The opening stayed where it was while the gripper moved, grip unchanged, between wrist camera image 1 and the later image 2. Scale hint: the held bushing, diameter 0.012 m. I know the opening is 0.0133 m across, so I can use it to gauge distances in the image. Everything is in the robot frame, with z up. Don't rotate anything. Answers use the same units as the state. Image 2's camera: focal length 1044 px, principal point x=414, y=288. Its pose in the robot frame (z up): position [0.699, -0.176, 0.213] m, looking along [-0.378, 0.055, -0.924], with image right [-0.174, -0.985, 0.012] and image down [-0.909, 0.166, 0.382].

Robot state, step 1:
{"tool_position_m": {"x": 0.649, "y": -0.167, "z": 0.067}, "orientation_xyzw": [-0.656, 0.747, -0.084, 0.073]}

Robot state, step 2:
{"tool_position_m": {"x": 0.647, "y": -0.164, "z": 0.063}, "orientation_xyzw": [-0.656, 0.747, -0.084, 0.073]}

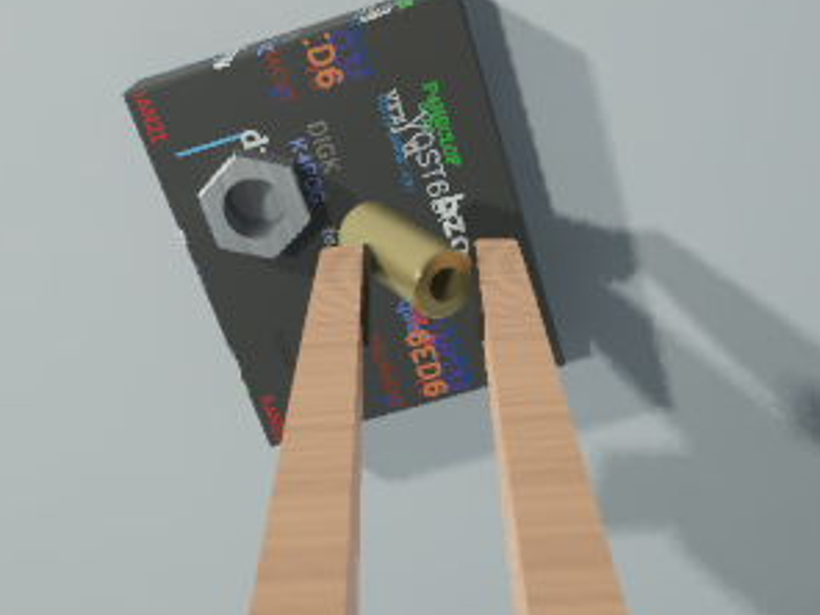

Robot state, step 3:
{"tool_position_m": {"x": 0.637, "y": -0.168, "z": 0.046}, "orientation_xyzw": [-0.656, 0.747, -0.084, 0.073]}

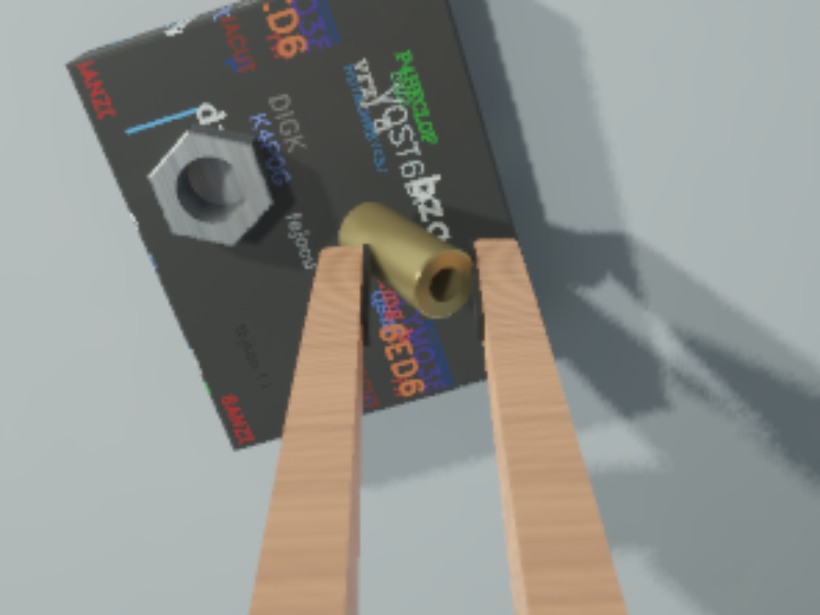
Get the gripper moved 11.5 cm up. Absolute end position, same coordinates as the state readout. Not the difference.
{"x": 0.637, "y": -0.168, "z": 0.161}
